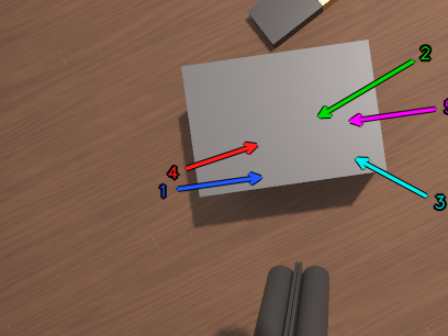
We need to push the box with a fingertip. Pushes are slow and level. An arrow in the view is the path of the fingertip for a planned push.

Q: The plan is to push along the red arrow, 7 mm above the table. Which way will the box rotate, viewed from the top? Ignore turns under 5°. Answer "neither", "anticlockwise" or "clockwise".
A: neither
